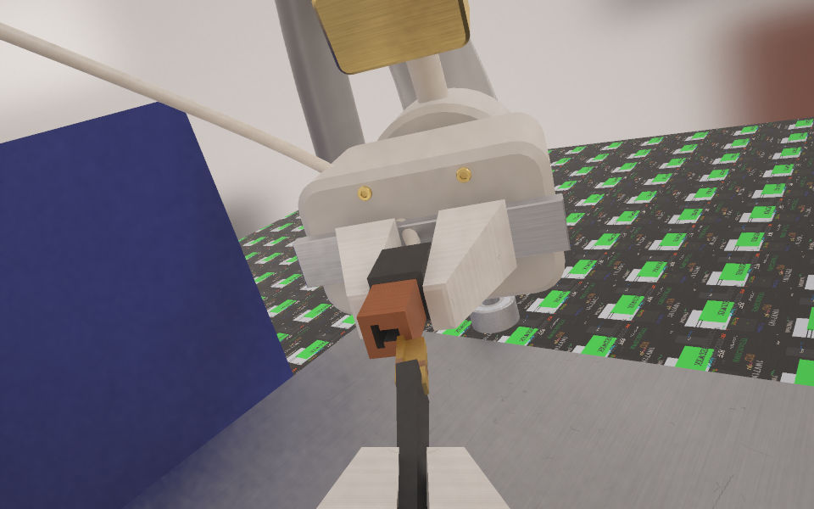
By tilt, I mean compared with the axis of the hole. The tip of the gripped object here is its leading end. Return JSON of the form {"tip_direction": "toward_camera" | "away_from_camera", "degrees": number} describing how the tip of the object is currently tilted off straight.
{"tip_direction": "away_from_camera", "degrees": 5}
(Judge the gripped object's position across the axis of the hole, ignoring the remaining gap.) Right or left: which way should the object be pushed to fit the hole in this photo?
It should be pushed to the left.
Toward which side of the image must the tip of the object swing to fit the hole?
Right
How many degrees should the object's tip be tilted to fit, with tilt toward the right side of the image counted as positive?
8°
